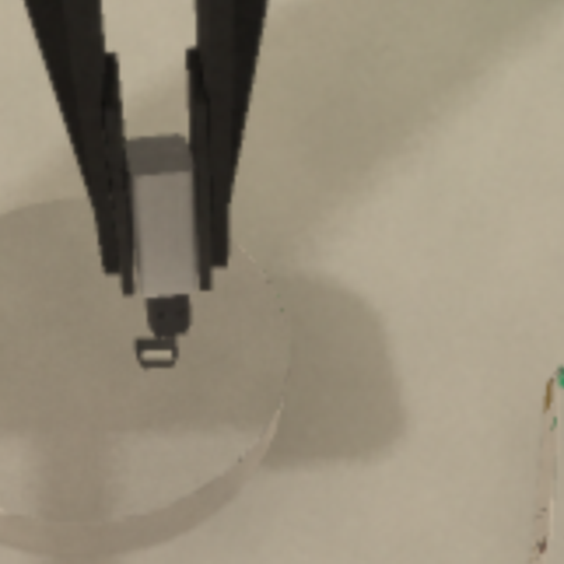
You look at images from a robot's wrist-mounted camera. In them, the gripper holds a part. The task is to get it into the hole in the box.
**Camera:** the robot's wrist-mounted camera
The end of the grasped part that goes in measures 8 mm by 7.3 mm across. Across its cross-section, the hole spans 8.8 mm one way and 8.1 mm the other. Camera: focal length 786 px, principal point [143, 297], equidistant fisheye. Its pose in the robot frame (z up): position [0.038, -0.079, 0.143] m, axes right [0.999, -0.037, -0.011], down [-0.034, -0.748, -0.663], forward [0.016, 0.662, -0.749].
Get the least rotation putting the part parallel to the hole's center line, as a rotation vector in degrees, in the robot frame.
[8, 3, 0]
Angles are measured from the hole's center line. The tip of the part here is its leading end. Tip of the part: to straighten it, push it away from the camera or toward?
Away
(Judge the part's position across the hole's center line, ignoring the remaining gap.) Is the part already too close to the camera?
Yes
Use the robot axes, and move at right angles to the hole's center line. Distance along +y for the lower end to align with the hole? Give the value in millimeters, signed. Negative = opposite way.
+4.4
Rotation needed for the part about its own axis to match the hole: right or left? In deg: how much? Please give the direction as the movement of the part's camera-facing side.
left, 4°
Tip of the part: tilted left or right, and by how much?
Right by 3°
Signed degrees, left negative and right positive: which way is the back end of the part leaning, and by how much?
-3°
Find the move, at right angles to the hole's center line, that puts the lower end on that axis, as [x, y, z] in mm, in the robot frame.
[-2.1, 4.4, 0.0]
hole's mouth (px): [156, 352]
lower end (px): [169, 323]
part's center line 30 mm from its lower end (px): [160, 190]
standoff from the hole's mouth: 14.6 mm
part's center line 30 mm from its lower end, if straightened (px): [171, 204]
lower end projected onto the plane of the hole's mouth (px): [168, 369]
